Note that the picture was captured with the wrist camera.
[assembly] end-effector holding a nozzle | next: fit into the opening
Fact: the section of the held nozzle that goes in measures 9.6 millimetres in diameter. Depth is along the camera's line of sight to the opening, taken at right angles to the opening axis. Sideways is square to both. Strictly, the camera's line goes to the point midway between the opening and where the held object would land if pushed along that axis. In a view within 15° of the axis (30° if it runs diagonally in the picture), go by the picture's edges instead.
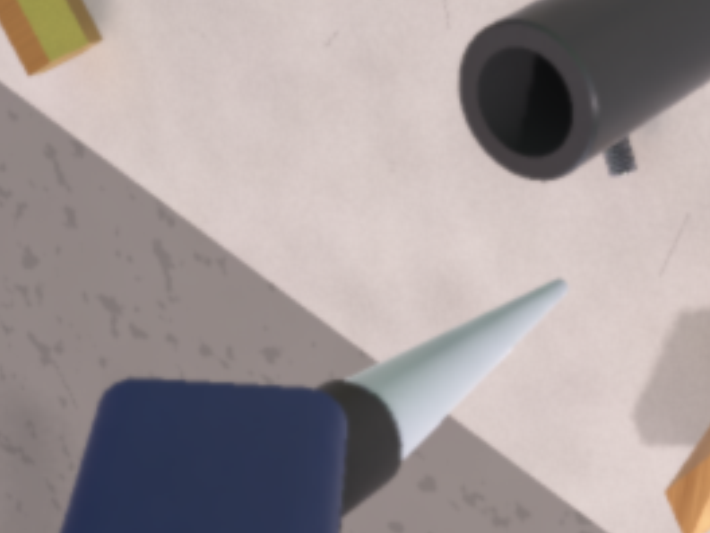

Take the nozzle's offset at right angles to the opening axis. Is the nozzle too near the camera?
No
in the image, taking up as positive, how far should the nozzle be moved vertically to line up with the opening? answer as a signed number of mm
+18.0 mm
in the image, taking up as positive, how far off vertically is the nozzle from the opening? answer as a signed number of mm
-18.0 mm
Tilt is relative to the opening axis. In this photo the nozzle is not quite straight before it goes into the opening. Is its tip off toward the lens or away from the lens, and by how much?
Away from the lens, 2.9°
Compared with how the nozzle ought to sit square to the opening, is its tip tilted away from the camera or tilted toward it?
Away from the camera
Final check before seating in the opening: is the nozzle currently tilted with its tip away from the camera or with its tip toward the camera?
It is tilted with its tip 2.9° away from the camera.
